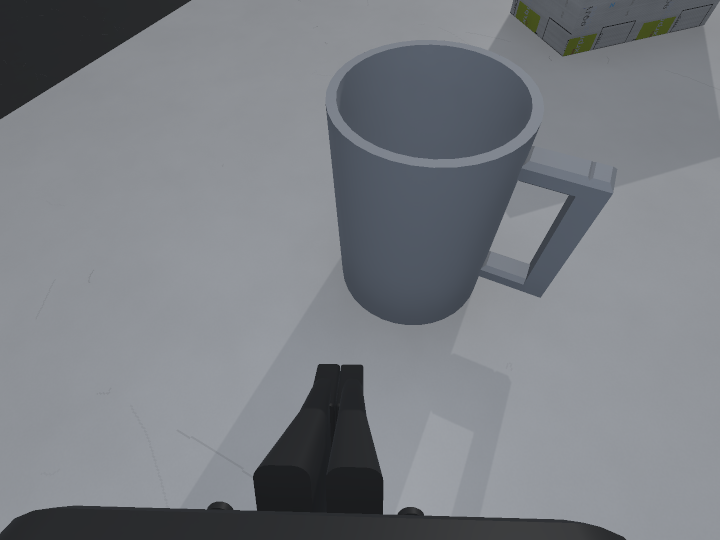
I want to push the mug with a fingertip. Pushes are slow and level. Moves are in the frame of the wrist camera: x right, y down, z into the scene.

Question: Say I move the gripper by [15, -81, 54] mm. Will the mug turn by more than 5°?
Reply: Yes.

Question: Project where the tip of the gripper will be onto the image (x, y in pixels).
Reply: [378, 175]

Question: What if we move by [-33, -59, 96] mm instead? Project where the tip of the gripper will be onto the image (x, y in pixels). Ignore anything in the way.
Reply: [290, 232]

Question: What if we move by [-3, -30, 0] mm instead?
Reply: [331, 294]

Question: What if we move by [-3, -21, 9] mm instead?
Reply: [334, 320]
